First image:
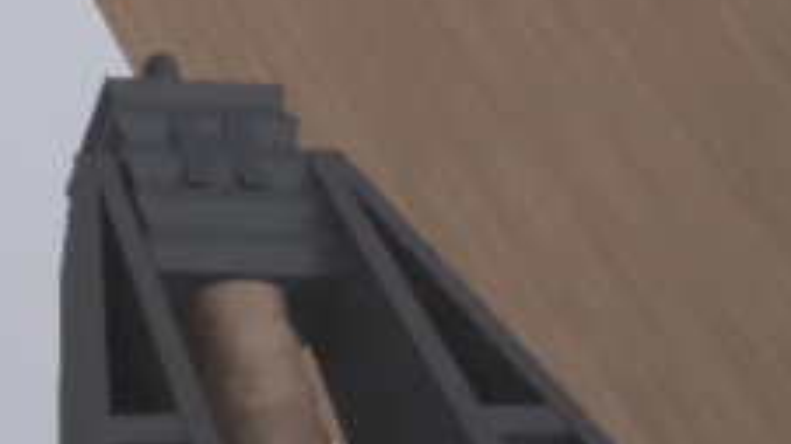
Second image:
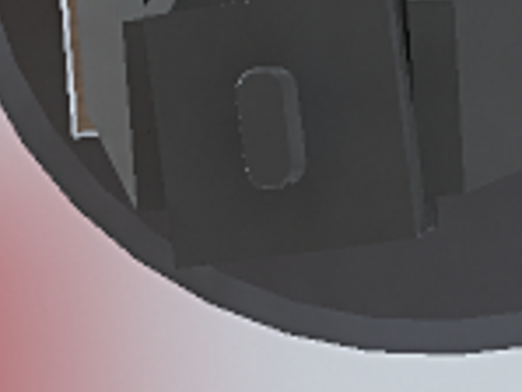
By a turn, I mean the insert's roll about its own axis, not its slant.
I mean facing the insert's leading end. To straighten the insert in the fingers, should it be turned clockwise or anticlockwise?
clockwise

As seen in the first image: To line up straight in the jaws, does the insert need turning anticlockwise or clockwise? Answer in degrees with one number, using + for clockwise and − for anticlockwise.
-5

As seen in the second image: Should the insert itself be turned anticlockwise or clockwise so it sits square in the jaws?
clockwise
